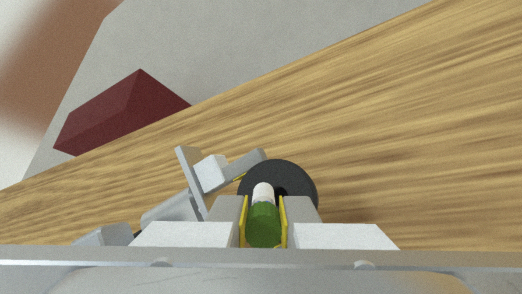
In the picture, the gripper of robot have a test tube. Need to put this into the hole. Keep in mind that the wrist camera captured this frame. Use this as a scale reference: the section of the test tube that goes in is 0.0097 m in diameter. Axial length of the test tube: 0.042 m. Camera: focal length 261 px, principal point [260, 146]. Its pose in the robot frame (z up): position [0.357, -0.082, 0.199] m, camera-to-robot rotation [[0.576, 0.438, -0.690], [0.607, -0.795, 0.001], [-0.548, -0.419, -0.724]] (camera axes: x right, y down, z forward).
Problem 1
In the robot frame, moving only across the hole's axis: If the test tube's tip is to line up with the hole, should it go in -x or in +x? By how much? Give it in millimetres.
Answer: +x, 2.5 mm
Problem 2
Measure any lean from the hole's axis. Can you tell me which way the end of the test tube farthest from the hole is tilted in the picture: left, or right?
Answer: Right
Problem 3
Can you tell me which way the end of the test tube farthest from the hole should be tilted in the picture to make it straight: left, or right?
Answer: Left
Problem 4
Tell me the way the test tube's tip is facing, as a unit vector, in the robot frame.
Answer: [-0.74, 0.12, -0.66]
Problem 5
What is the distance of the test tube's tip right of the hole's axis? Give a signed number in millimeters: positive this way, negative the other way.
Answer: -1.9
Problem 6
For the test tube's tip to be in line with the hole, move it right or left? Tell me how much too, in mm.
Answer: Right, 1.9 mm
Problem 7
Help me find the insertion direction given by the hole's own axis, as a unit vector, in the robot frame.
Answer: [-0.44, 0.00, -0.90]
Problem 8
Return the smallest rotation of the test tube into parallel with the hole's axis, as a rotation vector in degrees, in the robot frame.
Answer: [-7, -22, 3]
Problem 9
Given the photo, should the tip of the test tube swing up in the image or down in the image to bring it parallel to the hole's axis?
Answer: Down
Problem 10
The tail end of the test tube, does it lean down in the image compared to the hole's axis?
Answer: Yes
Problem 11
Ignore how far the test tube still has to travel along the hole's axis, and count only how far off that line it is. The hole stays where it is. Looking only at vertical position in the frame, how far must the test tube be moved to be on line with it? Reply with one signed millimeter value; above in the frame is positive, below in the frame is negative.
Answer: -2.1 mm
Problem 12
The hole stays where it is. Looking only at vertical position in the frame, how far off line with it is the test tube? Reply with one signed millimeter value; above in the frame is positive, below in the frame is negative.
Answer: +2.1 mm
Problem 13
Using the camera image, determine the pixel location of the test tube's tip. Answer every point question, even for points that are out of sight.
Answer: [263, 191]
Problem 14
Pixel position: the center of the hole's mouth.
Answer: [278, 196]
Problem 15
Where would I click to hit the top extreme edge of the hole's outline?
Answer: [277, 186]
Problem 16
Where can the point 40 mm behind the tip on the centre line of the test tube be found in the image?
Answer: [263, 230]
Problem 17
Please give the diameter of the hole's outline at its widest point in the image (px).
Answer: 20 px
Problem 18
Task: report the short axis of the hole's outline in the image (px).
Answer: 19 px
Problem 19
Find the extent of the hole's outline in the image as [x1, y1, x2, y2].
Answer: [268, 186, 287, 206]
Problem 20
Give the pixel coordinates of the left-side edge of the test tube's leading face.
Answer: [254, 192]
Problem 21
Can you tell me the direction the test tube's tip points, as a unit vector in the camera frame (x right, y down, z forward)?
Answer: [0.01, -0.14, 0.99]
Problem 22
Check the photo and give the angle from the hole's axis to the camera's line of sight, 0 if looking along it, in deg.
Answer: 10 degrees
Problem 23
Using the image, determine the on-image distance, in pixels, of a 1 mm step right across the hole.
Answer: 1.7
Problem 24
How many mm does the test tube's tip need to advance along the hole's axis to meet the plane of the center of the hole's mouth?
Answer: Unclear from nearly end-on: roughly 14 to 30 mm. A look from the side would help.
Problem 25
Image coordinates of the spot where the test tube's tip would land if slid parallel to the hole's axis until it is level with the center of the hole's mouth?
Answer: [274, 192]
